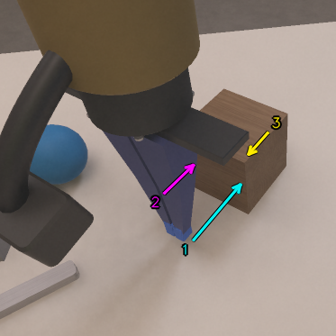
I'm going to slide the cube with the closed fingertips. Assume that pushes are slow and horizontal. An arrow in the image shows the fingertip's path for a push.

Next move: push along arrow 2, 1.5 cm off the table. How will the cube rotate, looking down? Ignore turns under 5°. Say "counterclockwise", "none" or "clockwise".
clockwise
